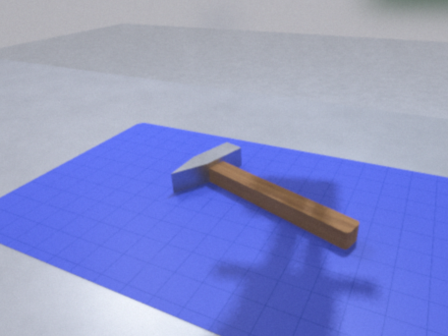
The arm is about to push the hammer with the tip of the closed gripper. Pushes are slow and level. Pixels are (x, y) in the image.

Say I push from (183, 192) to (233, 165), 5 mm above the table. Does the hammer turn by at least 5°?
Yes
